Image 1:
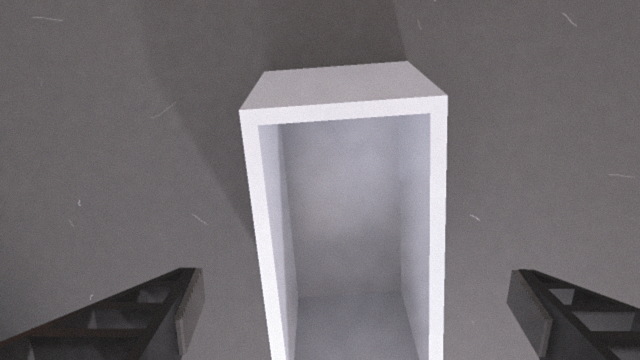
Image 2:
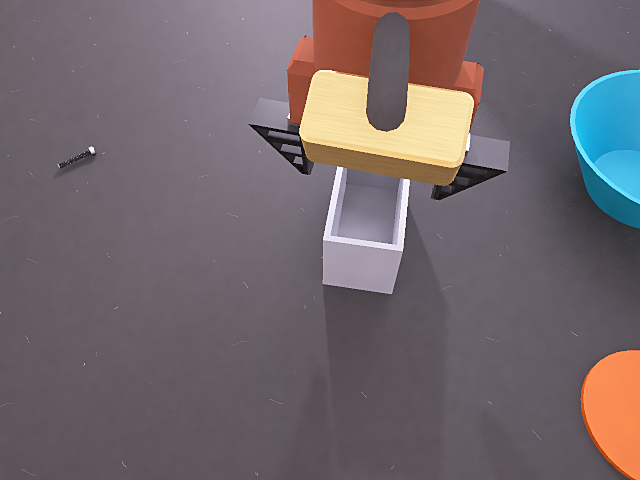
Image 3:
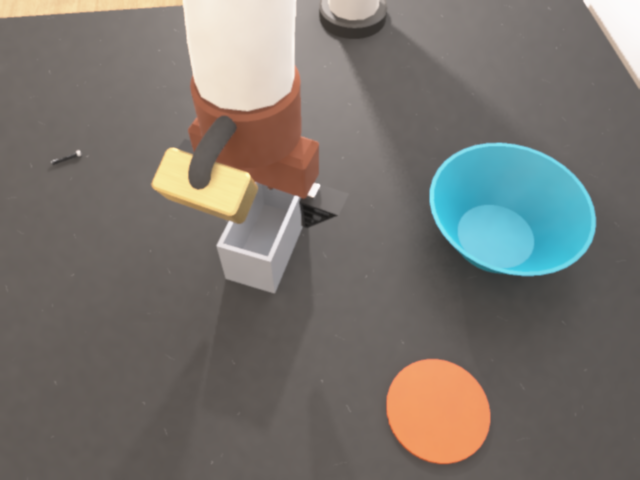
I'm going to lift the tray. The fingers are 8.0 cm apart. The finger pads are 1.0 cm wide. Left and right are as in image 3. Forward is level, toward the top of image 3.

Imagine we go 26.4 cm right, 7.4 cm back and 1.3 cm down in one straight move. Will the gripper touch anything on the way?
Yes
